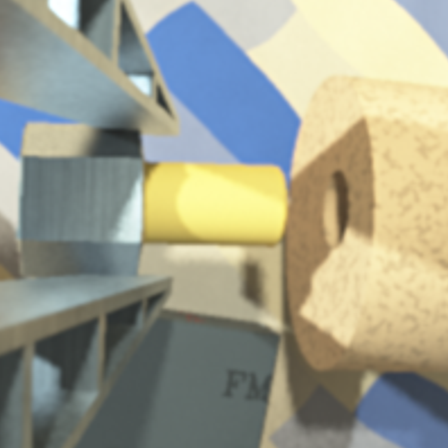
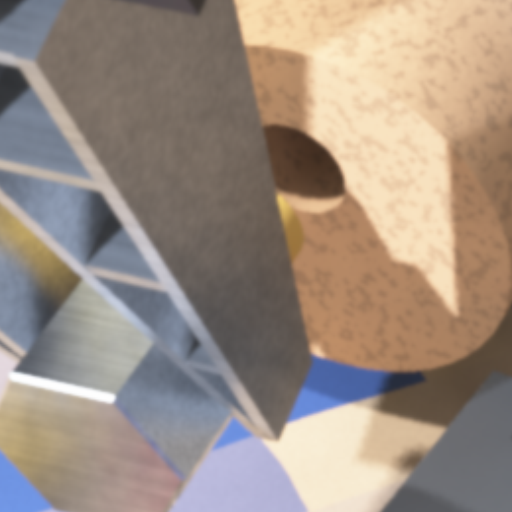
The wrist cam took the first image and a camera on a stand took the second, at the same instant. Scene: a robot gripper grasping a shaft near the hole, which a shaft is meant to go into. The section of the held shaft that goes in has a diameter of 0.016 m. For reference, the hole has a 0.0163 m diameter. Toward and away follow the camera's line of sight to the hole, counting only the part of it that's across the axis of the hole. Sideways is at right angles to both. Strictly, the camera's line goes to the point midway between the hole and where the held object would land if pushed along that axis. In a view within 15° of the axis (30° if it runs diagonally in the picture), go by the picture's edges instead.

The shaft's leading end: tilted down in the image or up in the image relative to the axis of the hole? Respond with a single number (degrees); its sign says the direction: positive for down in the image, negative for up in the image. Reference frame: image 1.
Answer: -1
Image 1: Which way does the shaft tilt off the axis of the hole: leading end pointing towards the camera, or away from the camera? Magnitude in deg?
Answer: 0°
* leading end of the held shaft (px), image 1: (278, 206)
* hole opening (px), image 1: (336, 209)
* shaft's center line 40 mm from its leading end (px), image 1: (72, 201)
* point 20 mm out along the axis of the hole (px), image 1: (238, 204)
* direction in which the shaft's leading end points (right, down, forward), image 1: [1.00, 0.02, 0.09]
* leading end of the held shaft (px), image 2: (255, 217)
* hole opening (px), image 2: (295, 168)
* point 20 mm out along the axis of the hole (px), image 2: (229, 255)
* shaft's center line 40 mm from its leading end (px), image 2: (118, 407)
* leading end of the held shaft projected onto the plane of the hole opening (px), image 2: (294, 165)
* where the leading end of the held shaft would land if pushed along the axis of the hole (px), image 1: (337, 210)
